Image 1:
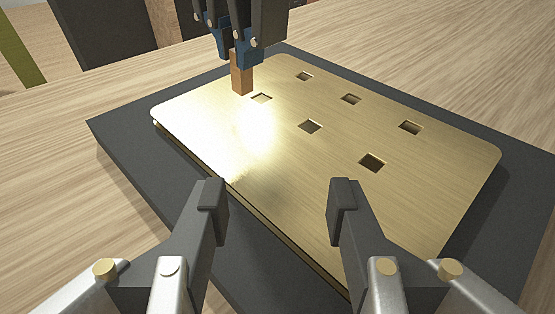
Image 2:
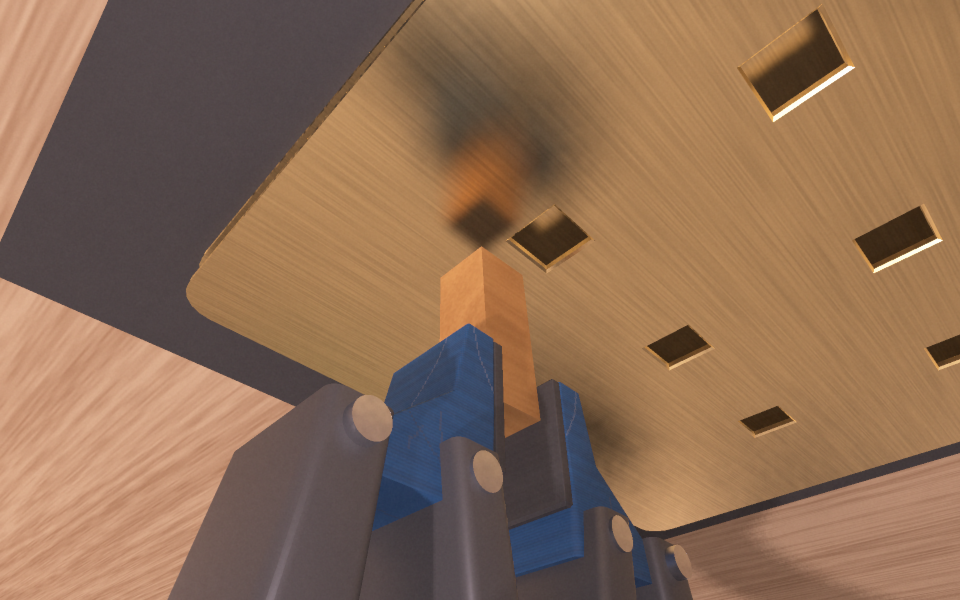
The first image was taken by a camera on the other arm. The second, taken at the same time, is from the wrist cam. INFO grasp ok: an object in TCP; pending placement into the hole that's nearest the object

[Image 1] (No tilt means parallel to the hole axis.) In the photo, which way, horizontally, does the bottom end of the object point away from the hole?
Left

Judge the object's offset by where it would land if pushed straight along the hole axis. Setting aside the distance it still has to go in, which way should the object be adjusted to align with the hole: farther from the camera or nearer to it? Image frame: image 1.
Farther

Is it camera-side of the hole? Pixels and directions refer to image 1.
Yes.

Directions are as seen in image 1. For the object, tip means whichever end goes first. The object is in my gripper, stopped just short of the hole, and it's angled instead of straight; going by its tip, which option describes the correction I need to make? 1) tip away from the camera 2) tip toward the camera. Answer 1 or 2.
2

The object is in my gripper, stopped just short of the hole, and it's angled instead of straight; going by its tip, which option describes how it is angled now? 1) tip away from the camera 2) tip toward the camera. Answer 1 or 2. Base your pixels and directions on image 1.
1

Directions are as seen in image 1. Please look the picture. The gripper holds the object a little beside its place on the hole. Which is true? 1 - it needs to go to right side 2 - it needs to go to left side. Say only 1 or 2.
1

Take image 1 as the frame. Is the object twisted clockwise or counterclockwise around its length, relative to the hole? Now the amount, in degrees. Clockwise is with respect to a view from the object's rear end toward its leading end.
0 degrees
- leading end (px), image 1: [242, 90]
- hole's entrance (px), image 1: [261, 97]
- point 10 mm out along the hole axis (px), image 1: [261, 85]
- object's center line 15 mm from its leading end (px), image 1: [241, 71]
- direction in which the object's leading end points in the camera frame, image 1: [-0.05, 0.69, 0.72]
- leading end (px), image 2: [481, 276]
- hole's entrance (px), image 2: [550, 240]
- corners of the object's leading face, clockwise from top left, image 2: [440, 277], [481, 246], [522, 275], [481, 303]
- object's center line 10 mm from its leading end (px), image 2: [483, 317]
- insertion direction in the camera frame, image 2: [0.00, -0.72, 0.69]
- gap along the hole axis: 7.5 mm
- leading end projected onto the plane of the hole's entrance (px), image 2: [481, 249]
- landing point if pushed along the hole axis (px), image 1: [243, 99]

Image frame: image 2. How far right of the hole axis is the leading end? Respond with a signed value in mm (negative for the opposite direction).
-13.4

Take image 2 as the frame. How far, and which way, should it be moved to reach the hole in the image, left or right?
13.4 mm right
